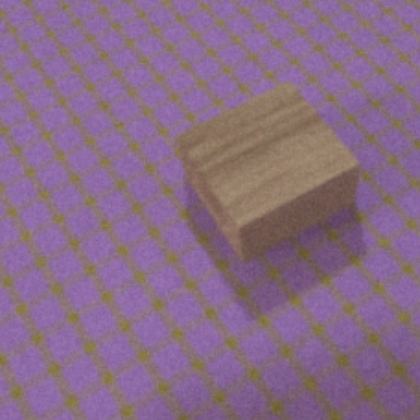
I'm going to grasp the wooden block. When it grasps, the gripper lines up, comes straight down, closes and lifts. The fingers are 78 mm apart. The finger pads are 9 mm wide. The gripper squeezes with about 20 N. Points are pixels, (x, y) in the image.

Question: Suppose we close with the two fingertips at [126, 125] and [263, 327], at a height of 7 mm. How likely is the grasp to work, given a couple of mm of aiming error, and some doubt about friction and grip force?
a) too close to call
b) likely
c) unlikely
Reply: a
